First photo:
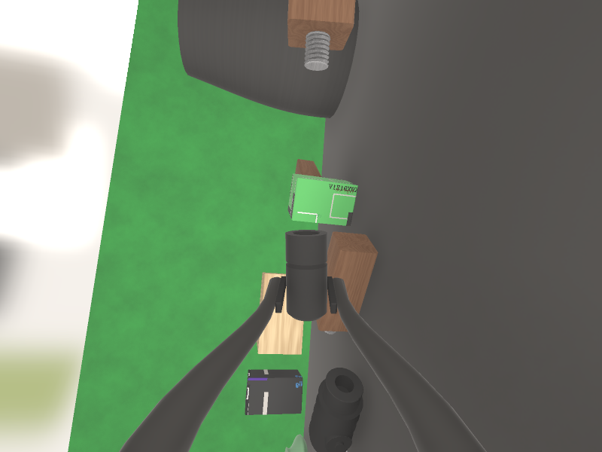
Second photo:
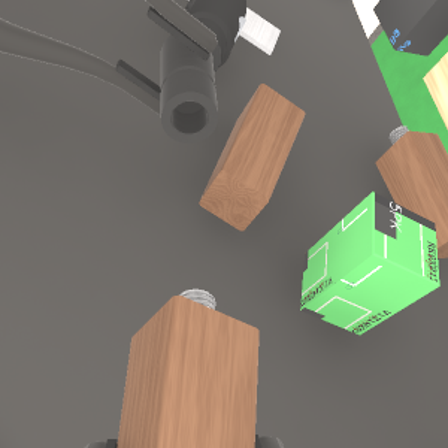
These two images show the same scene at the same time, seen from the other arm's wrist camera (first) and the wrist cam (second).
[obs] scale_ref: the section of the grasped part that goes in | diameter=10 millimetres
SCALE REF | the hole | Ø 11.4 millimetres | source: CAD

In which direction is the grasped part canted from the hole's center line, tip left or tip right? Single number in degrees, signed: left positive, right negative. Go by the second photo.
-6
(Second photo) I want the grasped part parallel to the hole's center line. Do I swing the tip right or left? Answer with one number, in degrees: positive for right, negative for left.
-6
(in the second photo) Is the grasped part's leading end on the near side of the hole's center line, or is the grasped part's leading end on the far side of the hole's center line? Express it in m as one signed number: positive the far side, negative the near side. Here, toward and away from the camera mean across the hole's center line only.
0.0049
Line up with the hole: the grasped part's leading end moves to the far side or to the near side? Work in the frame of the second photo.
near side
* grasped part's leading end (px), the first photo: [316, 66]
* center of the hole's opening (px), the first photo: [306, 232]
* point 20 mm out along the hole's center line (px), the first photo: [306, 185]
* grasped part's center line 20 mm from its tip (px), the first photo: [319, 9]
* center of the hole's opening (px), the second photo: [189, 118]
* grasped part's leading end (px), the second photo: [196, 300]
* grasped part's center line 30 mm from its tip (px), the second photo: [187, 405]
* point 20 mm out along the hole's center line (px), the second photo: [191, 161]
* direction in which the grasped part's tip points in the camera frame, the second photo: [0.09, -0.85, 0.51]
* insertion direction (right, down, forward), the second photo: [-0.02, -0.85, 0.52]
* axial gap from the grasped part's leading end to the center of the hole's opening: 0.0674 m
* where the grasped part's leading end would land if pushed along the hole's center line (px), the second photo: [188, 132]
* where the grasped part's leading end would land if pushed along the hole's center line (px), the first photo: [316, 231]
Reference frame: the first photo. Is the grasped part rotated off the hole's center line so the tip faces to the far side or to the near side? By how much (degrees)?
far side, 5°
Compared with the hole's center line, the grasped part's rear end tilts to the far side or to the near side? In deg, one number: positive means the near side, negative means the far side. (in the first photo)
5
